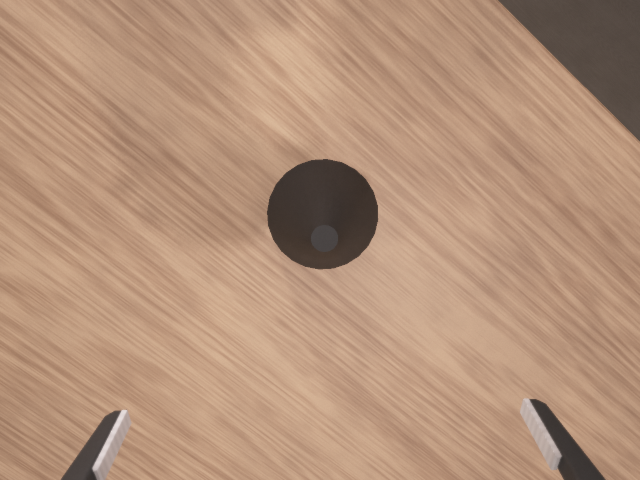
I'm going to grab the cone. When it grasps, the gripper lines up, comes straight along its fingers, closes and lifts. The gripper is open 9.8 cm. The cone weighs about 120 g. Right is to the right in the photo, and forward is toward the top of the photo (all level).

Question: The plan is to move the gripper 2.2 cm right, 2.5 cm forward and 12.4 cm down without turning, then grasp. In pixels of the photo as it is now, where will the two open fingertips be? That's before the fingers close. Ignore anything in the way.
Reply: (269, 230) and (455, 224)

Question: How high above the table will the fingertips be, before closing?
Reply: 5.4 cm

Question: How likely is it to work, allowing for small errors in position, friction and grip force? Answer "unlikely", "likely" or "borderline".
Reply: likely

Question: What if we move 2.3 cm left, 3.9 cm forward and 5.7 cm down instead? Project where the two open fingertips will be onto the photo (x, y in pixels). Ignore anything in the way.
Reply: (125, 224) and (393, 216)

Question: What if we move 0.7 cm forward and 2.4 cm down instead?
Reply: (162, 347) and (485, 338)
